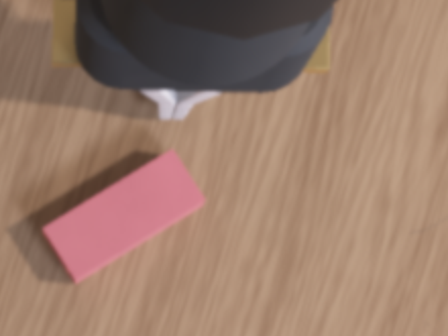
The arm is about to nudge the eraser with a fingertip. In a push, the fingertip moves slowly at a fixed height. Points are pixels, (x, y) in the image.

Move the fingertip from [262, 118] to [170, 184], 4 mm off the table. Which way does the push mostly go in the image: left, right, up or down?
left

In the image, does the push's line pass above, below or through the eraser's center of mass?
Through it

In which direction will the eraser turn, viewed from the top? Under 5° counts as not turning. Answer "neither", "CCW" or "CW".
neither
